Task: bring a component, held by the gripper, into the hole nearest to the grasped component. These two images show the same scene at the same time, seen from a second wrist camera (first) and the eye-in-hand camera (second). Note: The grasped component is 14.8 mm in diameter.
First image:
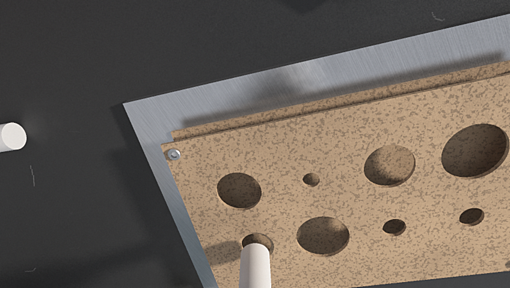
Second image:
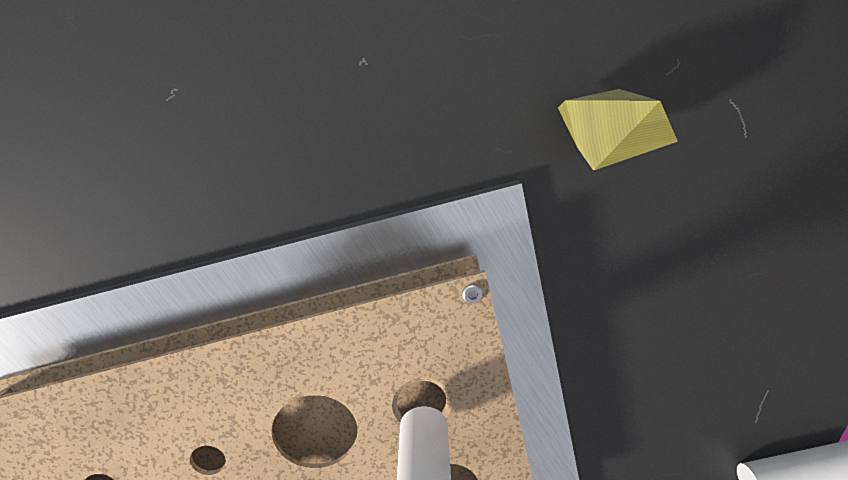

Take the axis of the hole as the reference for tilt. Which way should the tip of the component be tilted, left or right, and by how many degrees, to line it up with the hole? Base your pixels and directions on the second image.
Left, 5 degrees
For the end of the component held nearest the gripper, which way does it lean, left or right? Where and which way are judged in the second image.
left
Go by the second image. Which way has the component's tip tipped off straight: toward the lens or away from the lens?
Toward the lens, by 4°.
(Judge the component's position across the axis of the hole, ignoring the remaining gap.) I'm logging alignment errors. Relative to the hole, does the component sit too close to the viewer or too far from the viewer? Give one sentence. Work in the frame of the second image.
It sits too far from the viewer.
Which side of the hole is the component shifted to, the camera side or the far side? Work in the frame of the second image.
The far side, 2.1 mm.
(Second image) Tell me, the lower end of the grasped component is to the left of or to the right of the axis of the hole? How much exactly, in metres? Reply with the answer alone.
0.0002 m left
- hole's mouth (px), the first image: (256, 246)
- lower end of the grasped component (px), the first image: (255, 254)
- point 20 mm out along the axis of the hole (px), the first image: (253, 276)
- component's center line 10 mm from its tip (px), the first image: (255, 269)
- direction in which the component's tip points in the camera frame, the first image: [0.00, -0.36, 0.93]
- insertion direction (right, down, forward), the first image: [0.07, -0.43, 0.90]
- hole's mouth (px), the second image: (422, 404)
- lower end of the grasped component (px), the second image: (423, 425)
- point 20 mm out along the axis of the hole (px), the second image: (427, 445)
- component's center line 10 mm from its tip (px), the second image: (423, 449)
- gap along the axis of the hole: 0.0082 m
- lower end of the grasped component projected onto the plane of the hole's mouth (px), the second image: (422, 410)
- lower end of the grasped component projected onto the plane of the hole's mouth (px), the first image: (256, 243)
